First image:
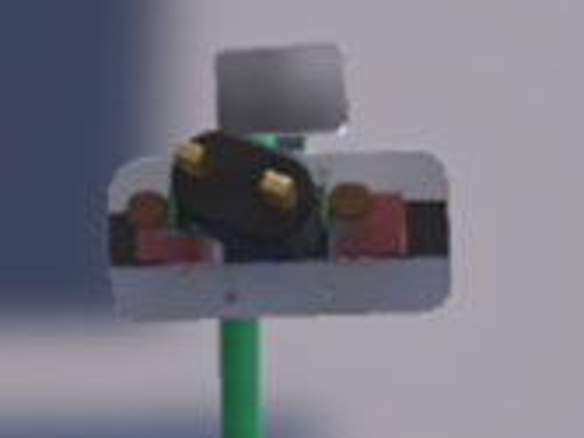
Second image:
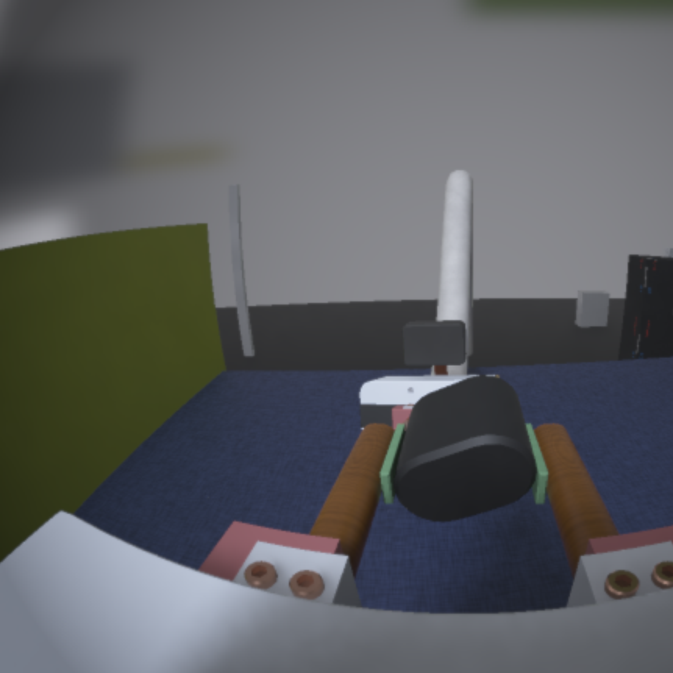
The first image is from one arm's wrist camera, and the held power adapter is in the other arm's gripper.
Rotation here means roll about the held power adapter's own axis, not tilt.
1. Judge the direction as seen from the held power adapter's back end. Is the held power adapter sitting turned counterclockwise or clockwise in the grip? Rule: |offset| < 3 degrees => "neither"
Counterclockwise
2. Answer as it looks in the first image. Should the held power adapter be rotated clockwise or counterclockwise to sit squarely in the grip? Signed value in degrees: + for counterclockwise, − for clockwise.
23
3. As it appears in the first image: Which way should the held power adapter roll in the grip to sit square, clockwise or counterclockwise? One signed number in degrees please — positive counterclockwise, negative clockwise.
23
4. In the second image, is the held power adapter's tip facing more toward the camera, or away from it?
Away
